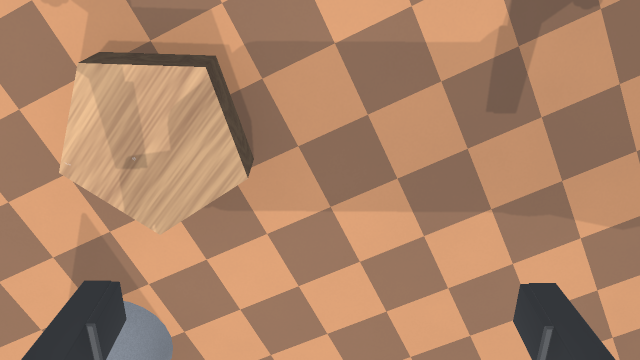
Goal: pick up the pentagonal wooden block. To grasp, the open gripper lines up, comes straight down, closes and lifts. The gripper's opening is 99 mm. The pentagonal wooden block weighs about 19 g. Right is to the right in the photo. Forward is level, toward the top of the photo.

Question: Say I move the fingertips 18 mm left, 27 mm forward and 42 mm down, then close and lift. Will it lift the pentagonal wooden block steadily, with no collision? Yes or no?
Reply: No
